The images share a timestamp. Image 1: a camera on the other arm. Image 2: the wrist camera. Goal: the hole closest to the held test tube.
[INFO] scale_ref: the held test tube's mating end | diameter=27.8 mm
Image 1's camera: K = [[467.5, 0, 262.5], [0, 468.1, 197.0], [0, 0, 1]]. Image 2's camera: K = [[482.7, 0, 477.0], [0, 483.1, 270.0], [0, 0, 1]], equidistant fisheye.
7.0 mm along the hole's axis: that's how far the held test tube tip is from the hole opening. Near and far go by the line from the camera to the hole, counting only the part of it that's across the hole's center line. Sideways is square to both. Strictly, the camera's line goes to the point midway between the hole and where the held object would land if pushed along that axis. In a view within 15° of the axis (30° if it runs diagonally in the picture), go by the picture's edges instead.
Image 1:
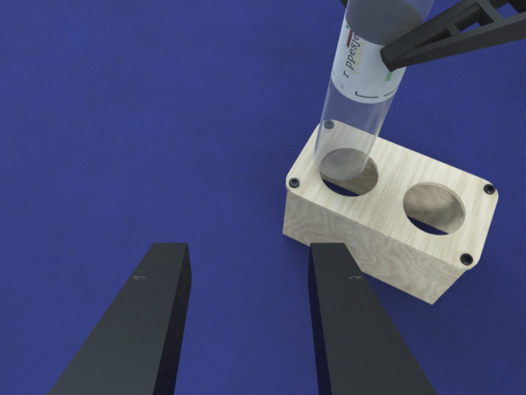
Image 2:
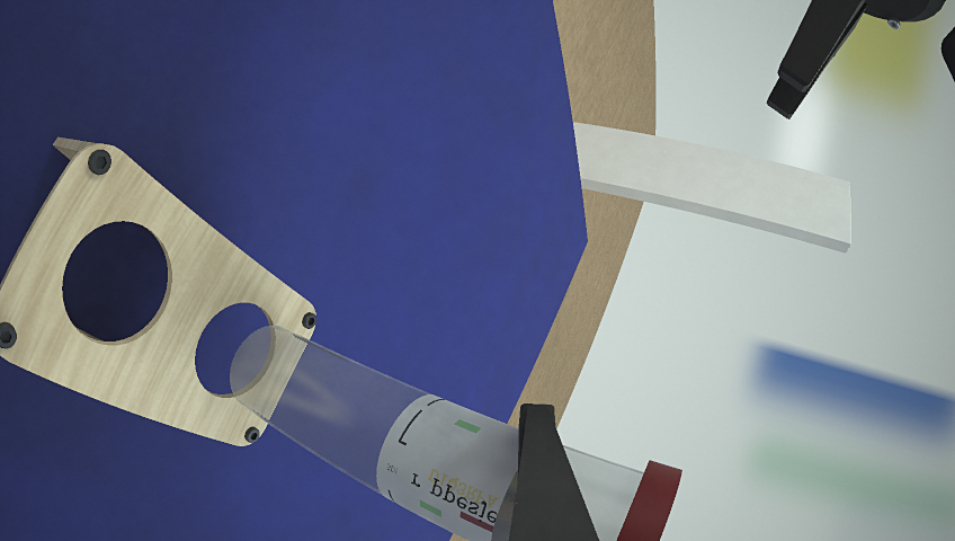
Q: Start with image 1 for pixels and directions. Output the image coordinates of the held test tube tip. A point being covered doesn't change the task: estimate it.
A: (339,158)

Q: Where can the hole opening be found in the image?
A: (349,171)

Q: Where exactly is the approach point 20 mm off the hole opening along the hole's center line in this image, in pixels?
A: (356,148)

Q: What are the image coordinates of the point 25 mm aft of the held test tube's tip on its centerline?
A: (348,128)

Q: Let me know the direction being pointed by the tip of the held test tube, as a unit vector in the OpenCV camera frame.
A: [-0.04, 0.50, 0.87]

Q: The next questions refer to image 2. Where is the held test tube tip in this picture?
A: (264,367)

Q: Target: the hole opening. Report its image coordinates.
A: (237,351)

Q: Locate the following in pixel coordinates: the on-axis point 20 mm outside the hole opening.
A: (277,376)

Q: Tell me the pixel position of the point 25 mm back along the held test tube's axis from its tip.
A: (318,398)

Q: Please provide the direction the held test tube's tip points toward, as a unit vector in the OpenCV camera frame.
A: [-0.86, -0.22, 0.46]

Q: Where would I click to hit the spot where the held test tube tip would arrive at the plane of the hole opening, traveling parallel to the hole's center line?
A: (251,359)

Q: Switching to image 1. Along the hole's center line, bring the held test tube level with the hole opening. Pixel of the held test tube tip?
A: (337,166)

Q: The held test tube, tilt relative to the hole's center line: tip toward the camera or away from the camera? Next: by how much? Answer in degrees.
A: Away, 1°

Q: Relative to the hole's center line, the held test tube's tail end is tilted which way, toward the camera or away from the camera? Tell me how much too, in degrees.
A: Toward, 1°

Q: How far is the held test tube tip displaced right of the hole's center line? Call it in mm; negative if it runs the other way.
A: -6.8

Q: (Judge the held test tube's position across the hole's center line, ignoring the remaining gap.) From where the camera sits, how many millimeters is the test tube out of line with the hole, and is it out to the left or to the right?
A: 6.8 mm, to the left

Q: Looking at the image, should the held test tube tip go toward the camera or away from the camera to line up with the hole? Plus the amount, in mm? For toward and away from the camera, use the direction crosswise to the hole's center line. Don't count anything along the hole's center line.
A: Toward, 1.3 mm

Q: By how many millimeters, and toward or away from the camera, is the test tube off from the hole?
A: 1.3 mm away from the camera.

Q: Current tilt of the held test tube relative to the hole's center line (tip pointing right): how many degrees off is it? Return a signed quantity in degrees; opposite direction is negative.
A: -2

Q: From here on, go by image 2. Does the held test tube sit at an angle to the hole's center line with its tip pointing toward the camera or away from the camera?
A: Away
